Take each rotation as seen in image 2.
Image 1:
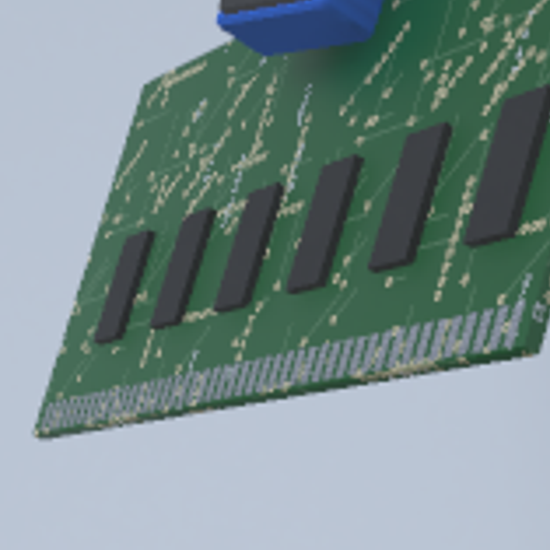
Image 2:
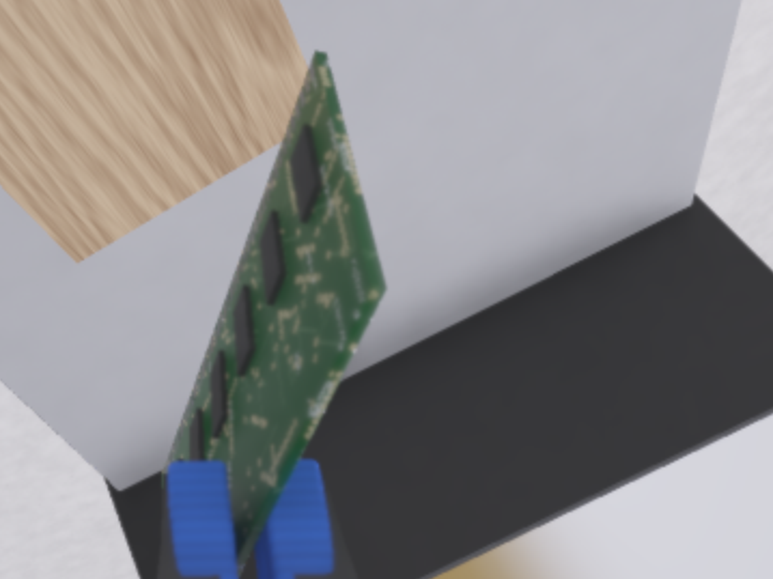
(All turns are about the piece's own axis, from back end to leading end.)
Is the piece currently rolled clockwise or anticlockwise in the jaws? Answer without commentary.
clockwise

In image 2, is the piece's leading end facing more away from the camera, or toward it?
away
